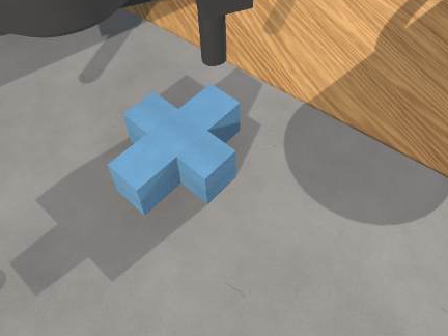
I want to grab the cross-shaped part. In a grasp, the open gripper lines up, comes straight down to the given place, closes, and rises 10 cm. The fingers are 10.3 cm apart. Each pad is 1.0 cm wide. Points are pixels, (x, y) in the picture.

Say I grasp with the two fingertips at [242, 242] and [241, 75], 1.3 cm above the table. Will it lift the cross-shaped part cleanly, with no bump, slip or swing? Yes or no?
No
